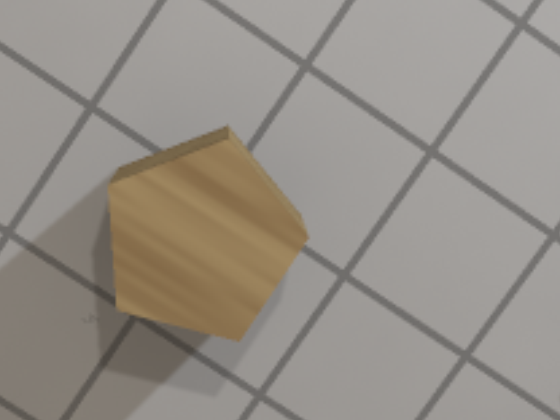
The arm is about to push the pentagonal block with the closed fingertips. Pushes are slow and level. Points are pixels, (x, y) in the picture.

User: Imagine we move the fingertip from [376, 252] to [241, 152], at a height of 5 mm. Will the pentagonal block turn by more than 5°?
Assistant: Yes.

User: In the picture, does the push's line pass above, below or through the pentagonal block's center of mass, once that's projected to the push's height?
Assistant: Above it

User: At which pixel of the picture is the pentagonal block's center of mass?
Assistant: [201, 231]

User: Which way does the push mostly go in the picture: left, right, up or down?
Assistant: left
